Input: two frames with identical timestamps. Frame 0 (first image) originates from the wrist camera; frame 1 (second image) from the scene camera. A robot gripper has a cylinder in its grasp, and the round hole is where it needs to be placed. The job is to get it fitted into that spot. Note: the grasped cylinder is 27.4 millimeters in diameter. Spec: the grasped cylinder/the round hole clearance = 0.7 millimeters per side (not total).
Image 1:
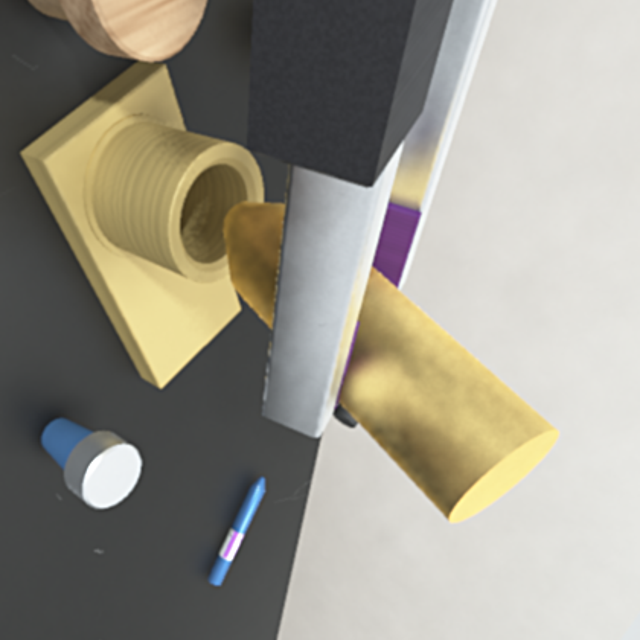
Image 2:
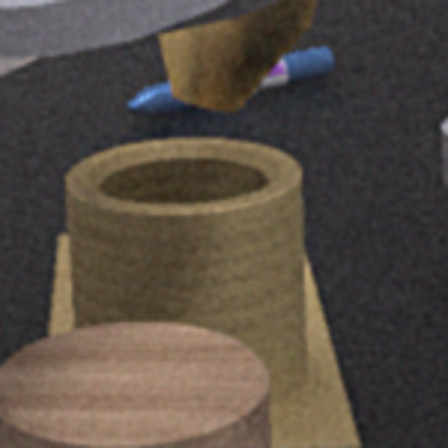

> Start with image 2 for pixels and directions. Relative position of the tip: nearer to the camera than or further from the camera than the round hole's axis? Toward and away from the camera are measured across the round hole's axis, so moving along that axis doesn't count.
nearer

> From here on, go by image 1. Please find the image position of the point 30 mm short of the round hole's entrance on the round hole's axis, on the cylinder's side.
(298, 244)

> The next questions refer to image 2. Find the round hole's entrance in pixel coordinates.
(182, 172)

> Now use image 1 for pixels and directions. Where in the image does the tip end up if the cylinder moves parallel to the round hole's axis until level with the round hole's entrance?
(205, 208)

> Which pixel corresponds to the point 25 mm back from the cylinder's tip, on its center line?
(292, 271)

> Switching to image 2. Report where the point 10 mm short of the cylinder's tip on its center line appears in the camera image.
(219, 45)

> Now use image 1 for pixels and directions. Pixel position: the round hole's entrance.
(219, 217)

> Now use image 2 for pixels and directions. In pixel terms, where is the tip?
(204, 103)

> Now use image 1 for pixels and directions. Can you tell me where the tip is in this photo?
(239, 220)

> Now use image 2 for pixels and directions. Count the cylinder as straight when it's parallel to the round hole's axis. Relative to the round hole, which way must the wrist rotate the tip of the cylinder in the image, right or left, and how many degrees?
Right, 16 degrees

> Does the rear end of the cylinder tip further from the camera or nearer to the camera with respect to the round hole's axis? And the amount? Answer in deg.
9 deg further

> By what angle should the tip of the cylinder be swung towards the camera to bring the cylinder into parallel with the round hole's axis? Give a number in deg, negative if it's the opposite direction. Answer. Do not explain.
-9

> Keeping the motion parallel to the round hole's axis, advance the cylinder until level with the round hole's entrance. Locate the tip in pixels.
(208, 182)

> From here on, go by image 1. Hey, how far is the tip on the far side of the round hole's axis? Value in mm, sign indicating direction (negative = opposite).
-7
